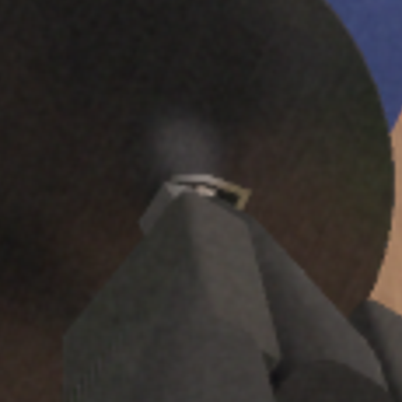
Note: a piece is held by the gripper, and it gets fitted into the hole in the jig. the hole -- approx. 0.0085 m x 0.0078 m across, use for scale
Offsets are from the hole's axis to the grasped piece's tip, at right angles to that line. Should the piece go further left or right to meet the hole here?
right

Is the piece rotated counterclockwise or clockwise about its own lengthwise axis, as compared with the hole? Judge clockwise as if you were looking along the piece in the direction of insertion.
Clockwise

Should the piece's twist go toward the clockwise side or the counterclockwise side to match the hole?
counterclockwise

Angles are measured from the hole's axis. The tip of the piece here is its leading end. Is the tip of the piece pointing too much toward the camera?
No

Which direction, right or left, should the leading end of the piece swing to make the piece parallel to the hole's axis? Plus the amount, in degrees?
9° right

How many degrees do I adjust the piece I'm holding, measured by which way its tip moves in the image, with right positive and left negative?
9°

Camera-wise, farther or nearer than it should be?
Nearer

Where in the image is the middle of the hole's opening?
(197, 213)

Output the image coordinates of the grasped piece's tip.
(175, 217)

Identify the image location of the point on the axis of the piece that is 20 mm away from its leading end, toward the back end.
(225, 287)

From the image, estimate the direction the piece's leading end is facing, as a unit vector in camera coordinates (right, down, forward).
[-0.16, -0.11, 0.98]

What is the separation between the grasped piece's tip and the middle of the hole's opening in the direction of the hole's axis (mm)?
2

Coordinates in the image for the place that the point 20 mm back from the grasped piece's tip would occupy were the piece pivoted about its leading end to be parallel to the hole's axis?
(198, 315)

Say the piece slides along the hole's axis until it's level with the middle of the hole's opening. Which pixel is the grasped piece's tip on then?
(173, 207)
